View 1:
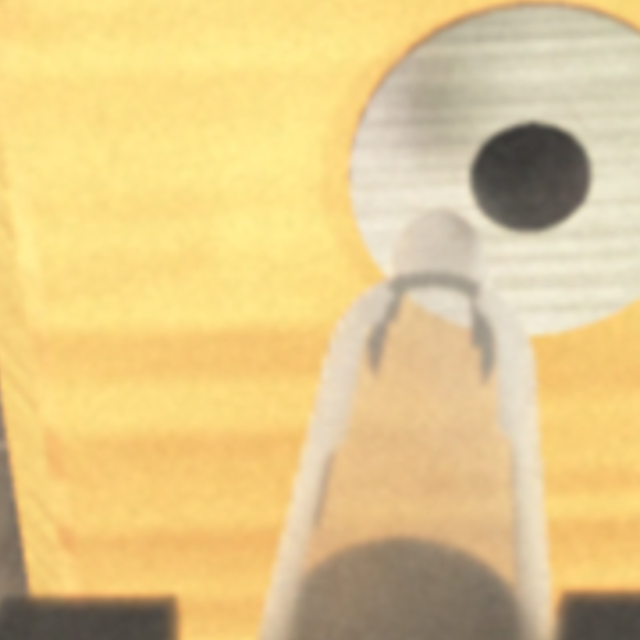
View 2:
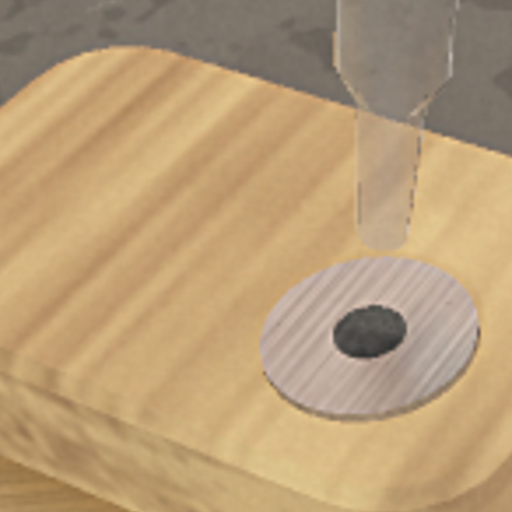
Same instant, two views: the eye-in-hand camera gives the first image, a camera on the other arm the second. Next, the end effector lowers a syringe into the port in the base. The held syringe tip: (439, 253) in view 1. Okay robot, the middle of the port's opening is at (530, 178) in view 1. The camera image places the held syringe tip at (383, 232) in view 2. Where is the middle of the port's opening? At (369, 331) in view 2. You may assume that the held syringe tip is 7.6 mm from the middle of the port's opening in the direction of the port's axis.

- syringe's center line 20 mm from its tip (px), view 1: (428, 381)
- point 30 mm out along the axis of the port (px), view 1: (589, 487)
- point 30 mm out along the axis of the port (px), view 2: (299, 55)
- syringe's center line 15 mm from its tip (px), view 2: (391, 102)
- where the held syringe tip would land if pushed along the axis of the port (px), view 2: (396, 293)
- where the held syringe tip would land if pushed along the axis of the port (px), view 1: (433, 189)
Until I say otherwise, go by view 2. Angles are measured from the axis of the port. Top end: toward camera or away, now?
toward
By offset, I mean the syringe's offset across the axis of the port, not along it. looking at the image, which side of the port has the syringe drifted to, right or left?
right
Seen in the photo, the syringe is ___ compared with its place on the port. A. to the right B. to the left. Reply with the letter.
A
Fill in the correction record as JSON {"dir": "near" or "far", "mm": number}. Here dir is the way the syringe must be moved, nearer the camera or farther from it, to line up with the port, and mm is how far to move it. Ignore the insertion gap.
{"dir": "near", "mm": 4}
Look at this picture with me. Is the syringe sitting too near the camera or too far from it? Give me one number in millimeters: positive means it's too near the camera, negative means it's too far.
-4 mm
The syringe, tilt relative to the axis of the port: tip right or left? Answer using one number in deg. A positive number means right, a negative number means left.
-11
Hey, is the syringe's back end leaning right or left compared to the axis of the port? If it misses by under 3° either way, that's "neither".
right
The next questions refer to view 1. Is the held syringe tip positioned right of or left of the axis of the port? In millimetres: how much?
5 mm left
